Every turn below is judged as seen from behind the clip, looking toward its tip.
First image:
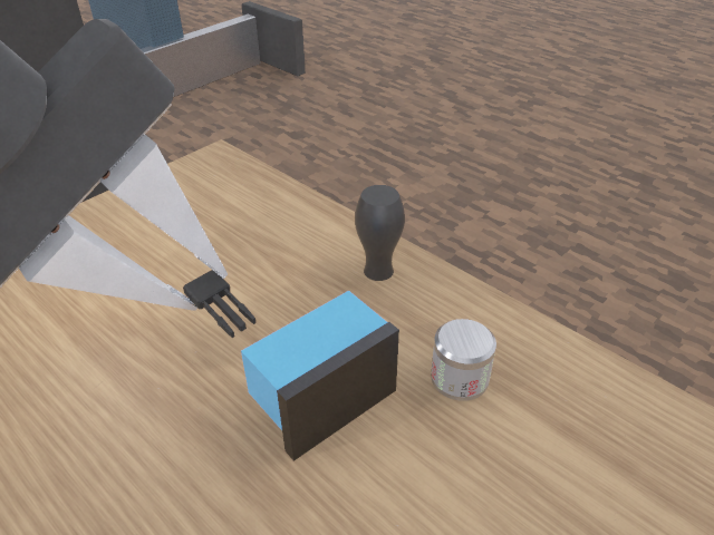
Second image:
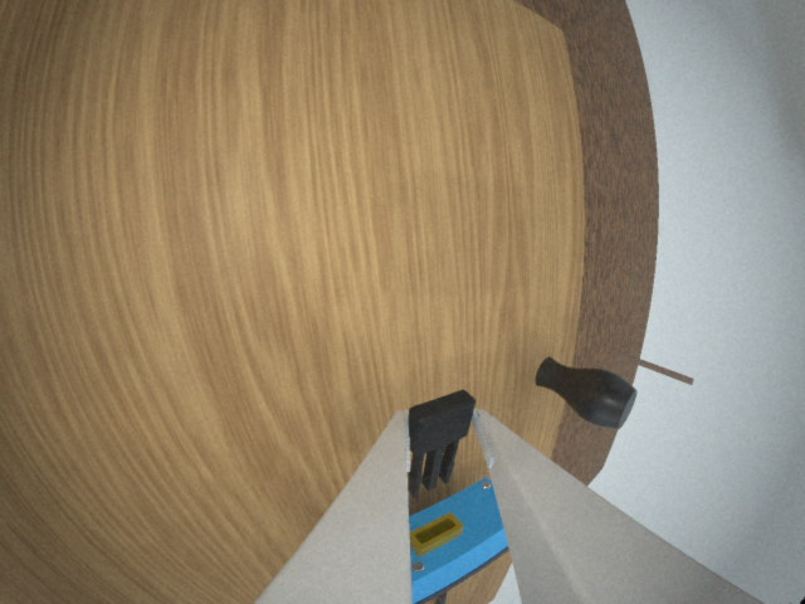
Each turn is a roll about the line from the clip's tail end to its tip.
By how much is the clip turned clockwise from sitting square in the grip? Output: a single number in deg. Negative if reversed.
-28
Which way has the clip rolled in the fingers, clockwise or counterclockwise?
counterclockwise
